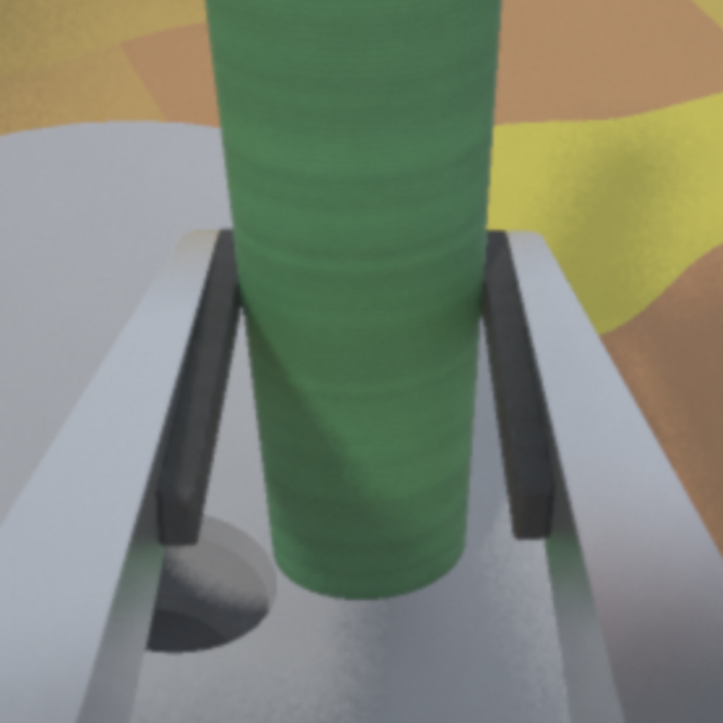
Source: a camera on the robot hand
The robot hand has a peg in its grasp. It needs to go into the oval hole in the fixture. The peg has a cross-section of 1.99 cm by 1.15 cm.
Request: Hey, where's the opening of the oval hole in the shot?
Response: [169, 577]

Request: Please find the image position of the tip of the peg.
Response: [370, 547]

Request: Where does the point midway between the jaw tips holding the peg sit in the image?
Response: [363, 248]

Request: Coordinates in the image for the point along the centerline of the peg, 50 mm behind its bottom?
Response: [361, 218]

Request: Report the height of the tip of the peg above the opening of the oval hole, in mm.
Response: 9.4 mm

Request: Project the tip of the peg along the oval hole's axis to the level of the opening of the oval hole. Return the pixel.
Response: [351, 589]

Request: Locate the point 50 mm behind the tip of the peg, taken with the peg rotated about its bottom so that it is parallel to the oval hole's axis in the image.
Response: [509, 237]

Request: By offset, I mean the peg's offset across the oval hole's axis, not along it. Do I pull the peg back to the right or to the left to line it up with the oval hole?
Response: left

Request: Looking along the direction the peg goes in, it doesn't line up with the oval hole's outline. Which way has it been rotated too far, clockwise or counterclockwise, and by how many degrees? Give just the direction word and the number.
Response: counterclockwise 3

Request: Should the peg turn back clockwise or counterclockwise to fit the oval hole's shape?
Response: clockwise

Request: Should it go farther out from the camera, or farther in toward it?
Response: Farther in toward the camera, 5.2 mm.

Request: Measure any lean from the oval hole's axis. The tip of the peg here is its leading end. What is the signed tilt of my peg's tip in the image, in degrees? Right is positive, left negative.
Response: 13°

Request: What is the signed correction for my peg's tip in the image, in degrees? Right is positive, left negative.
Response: -13°
